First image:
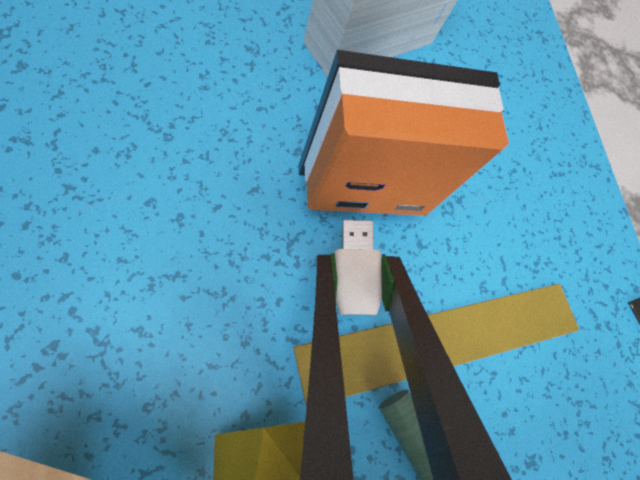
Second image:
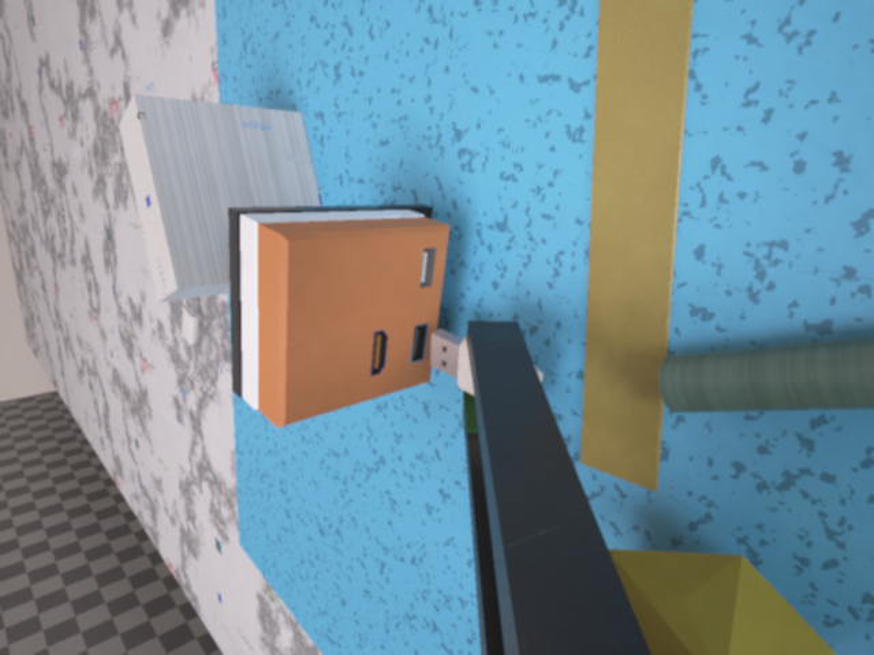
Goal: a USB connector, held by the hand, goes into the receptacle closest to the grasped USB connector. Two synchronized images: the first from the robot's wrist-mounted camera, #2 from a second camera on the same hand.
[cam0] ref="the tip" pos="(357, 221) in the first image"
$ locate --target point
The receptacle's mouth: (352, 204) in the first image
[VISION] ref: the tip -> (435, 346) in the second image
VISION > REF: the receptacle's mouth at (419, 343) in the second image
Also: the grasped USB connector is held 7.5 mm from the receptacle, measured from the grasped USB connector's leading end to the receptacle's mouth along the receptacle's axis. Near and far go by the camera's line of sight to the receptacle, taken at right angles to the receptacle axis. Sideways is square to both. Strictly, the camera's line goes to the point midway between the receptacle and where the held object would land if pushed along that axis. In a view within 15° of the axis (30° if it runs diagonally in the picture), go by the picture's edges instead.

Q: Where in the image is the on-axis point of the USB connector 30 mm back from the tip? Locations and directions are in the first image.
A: (357, 296)
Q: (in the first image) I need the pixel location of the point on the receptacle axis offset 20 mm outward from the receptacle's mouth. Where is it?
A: (355, 251)
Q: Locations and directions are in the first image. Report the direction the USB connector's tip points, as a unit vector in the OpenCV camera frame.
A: [0.01, -0.98, 0.22]
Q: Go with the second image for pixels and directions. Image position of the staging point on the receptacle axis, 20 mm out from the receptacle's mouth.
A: (462, 367)
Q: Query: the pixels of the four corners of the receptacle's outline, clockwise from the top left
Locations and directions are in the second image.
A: (415, 326), (427, 324), (422, 358), (412, 361)
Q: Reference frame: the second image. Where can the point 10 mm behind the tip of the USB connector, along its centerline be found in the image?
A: (459, 358)
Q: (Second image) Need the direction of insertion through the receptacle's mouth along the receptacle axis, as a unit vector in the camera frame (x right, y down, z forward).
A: [-0.67, -0.34, 0.66]
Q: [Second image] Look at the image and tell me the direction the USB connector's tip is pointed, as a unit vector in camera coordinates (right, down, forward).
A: [-0.76, -0.34, 0.56]
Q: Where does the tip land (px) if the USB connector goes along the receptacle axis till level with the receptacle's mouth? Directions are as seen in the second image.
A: (419, 338)
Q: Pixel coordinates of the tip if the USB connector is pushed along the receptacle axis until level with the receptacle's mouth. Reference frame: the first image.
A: (356, 204)
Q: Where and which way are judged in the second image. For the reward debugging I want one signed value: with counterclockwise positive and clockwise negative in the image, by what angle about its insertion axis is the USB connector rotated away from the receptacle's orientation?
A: 10°
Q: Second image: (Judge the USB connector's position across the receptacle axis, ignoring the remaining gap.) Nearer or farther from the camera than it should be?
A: nearer
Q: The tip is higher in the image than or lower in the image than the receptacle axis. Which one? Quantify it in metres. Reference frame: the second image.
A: Higher, 0.0013 m
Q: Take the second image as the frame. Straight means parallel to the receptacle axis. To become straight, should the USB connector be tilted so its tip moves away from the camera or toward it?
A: It should be tilted so its tip moves away from the camera.
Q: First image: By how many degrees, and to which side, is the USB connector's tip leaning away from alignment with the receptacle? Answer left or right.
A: 4 degrees, right
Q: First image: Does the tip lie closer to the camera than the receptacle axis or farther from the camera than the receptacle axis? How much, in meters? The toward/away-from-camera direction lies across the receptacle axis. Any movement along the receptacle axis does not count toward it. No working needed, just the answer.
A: Farther, 0.0004 m
